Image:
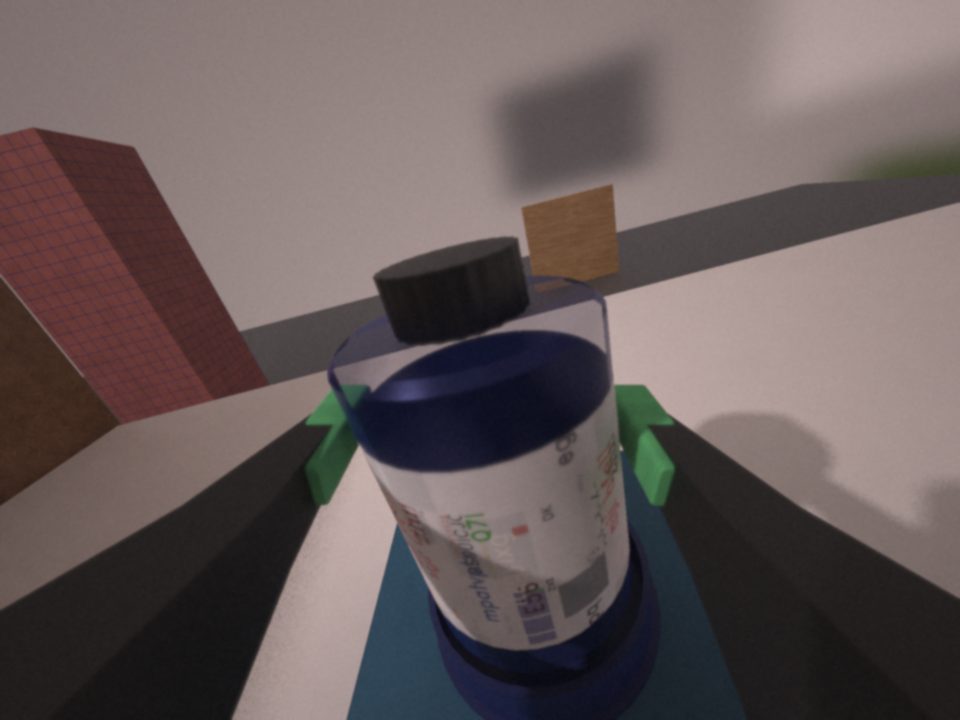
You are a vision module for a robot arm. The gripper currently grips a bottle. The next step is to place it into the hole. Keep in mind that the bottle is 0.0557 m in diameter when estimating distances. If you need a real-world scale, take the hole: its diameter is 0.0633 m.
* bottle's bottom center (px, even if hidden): [530, 561]
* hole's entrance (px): [532, 560]
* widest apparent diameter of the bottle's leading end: 179 px
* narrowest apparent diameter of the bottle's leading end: 169 px
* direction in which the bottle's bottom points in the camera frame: [0.23, 0.87, 0.43]
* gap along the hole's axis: 4.3 mm
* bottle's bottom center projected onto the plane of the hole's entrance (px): [533, 571]
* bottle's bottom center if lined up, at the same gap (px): [529, 551]
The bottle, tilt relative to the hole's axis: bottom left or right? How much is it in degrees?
0°
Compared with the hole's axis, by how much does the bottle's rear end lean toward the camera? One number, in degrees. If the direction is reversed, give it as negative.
0
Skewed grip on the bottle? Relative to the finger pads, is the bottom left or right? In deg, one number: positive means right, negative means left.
13
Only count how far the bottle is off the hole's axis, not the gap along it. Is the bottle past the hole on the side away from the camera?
No
